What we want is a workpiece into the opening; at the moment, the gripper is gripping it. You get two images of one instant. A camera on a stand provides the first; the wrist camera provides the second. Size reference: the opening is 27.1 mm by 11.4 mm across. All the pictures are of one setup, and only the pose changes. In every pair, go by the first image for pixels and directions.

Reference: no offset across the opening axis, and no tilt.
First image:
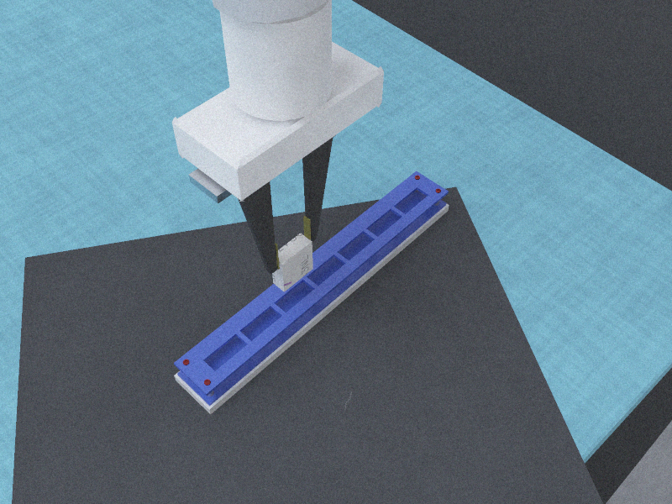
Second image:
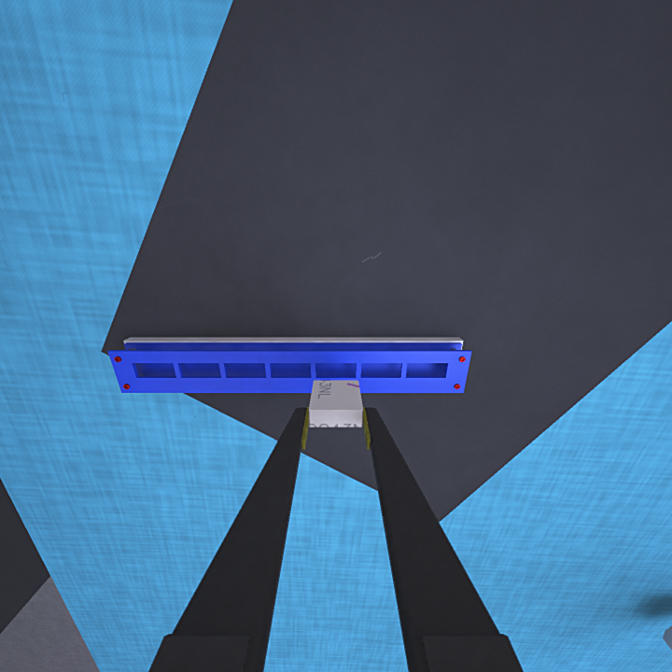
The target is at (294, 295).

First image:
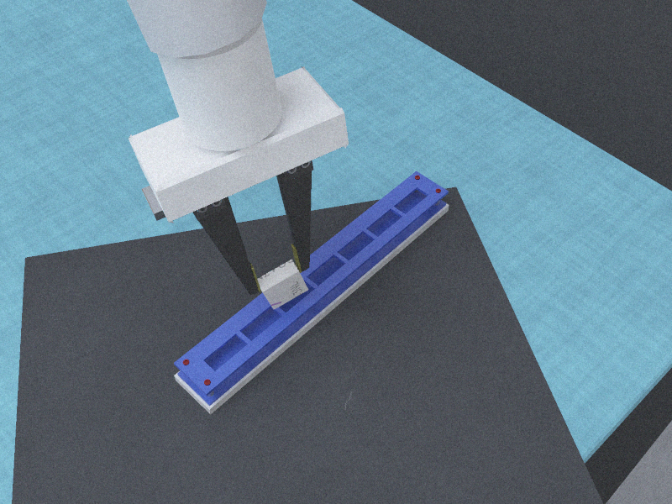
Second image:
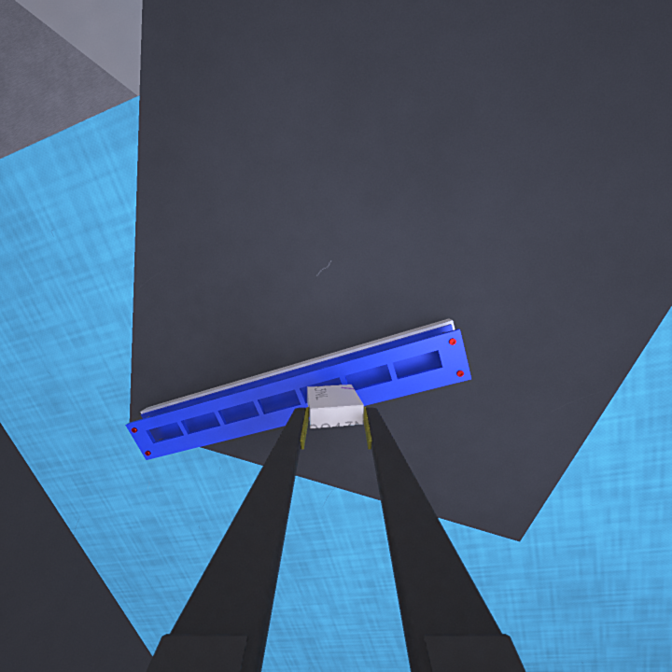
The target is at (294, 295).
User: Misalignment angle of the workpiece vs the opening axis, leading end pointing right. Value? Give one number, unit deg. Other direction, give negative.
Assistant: 12
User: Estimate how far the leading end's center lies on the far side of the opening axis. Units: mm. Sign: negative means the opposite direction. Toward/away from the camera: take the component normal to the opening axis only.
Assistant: -5.5
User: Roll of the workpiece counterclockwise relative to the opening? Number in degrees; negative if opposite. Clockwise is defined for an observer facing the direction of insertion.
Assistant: -19
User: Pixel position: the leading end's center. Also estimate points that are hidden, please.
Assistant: (288, 294)
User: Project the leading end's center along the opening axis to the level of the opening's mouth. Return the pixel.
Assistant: (288, 303)

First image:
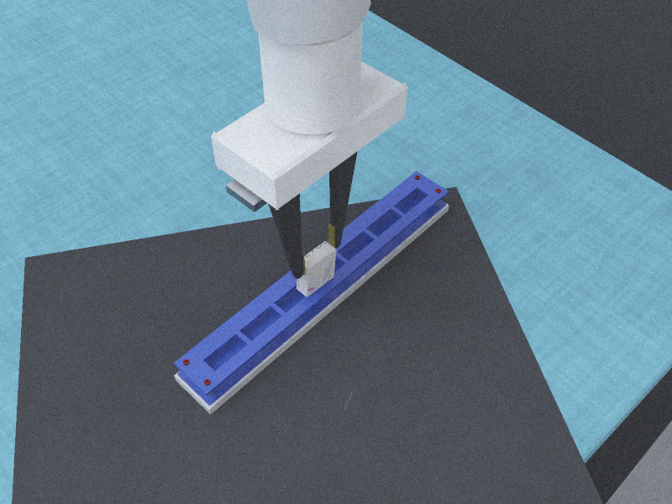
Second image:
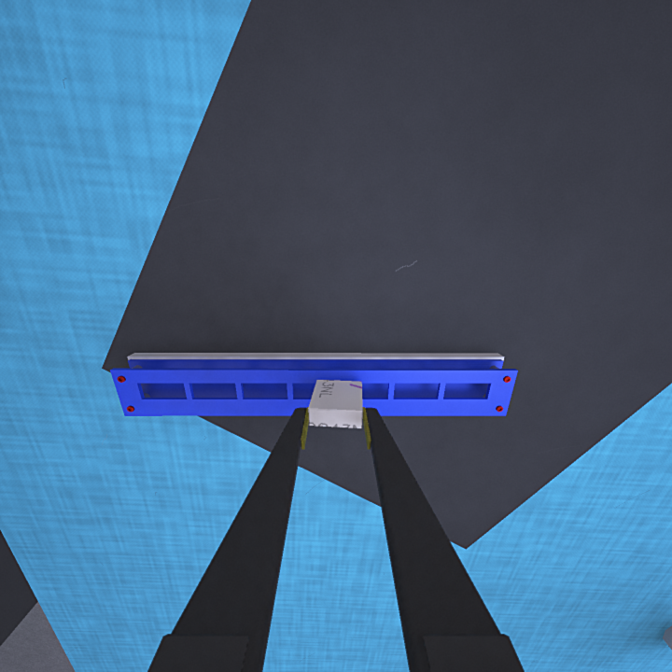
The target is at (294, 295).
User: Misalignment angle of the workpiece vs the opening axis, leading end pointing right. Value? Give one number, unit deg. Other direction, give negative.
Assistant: -4
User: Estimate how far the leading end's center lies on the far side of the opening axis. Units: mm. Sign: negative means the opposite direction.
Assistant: 8.3
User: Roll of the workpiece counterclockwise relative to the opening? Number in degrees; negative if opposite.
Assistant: 0
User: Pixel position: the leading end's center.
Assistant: (315, 283)
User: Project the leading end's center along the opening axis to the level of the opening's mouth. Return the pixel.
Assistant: (315, 284)

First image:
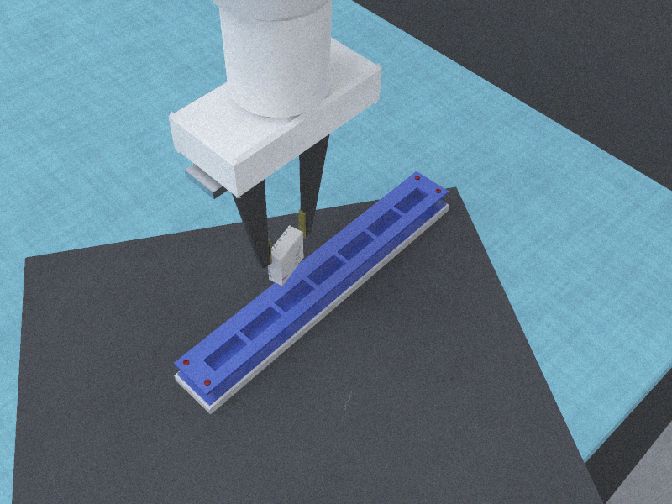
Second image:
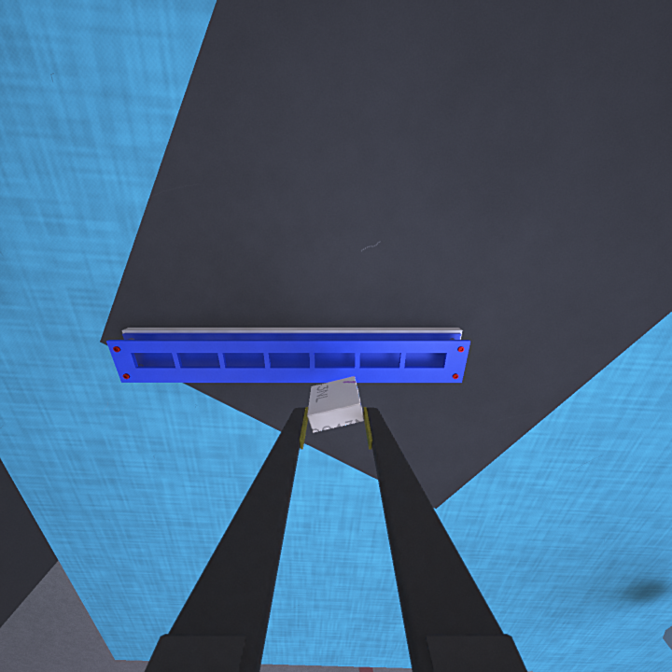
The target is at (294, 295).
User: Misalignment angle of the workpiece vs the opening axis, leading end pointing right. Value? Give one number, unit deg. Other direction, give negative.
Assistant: -1
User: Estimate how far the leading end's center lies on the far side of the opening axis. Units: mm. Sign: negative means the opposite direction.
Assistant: 4.4
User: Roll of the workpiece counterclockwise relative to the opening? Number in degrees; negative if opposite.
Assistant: 14
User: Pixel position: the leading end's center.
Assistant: (286, 268)
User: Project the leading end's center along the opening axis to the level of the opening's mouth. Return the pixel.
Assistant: (288, 290)
